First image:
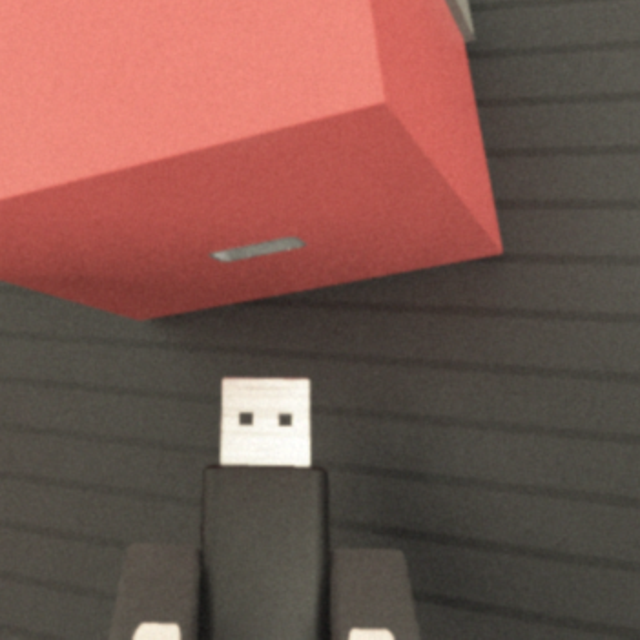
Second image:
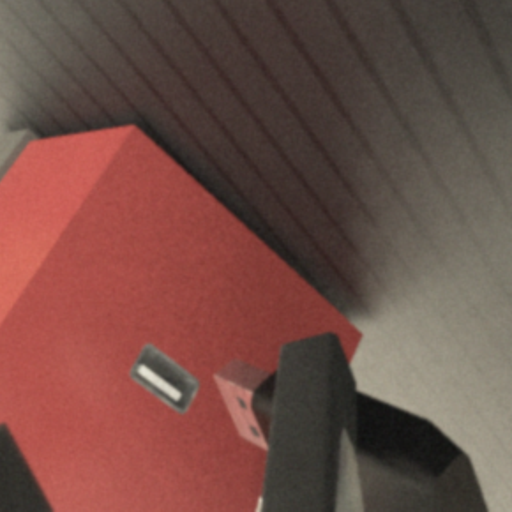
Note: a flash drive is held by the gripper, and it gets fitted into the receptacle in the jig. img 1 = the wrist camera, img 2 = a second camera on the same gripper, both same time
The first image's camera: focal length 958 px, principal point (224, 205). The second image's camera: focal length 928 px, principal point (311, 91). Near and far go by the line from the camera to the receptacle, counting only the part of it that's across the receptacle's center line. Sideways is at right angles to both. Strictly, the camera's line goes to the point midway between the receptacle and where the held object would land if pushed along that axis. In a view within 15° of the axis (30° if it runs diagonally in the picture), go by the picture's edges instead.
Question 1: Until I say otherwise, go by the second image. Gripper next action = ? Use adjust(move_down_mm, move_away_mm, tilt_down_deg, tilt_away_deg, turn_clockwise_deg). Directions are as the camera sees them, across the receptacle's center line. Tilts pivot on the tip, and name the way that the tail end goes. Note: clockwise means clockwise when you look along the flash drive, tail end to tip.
adjust(-0.4, -0.5, -9, -1, -23)
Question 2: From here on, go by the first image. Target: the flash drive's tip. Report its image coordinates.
(266, 381)
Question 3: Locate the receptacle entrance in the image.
(257, 249)
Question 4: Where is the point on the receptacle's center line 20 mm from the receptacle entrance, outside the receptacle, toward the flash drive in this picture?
(271, 387)
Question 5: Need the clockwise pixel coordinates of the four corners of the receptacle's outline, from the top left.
(210, 254), (291, 237), (304, 245), (225, 261)
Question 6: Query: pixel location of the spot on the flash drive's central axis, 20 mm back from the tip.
(264, 532)
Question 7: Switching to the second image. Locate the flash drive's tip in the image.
(237, 396)
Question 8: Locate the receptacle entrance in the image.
(165, 379)
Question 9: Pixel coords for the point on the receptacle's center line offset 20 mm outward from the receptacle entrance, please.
(239, 394)
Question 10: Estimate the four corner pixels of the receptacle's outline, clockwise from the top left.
(147, 345), (197, 384), (183, 411), (131, 373)
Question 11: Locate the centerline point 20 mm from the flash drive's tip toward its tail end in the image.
(322, 438)
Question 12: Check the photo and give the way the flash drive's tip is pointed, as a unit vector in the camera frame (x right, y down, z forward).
[-0.65, -0.03, 0.76]
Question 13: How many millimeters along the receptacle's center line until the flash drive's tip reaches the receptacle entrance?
19.1 mm
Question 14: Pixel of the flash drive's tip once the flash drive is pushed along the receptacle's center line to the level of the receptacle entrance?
(167, 382)
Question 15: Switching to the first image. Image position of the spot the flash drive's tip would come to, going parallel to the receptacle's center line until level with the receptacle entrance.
(252, 250)
